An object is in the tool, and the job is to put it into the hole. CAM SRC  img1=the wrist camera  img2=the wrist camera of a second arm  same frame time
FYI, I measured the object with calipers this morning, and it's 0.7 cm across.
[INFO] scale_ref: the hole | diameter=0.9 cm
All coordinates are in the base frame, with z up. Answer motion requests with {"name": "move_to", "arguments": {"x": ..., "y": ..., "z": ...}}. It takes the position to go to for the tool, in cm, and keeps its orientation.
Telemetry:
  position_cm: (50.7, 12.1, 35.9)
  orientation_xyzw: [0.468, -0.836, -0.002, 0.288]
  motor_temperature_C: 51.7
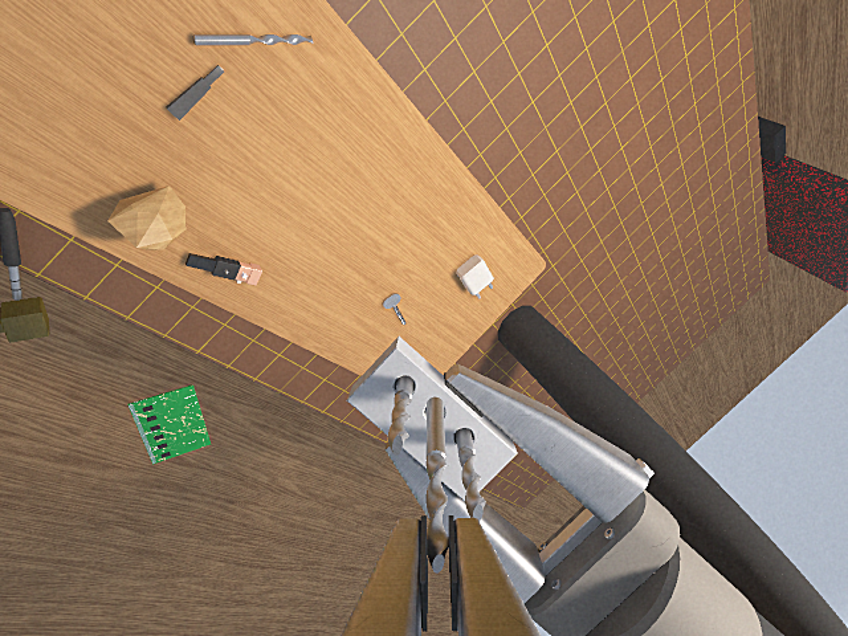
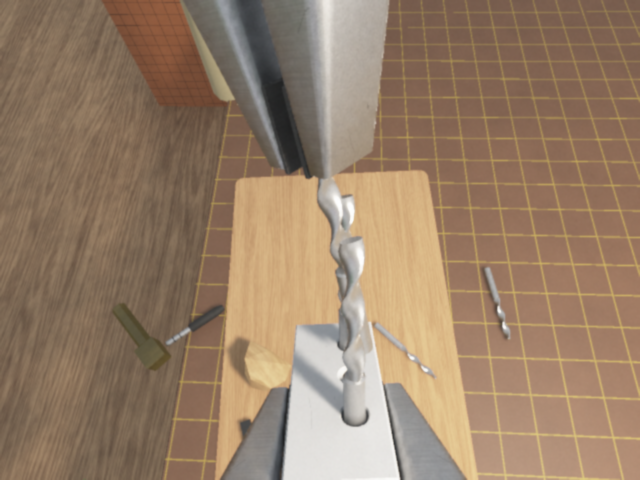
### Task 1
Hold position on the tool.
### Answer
{"name": "move_to", "arguments": {"x": 50.7, "y": 12.1, "z": 35.9}}
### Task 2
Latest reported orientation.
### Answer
[0.468, -0.836, -0.002, 0.288]
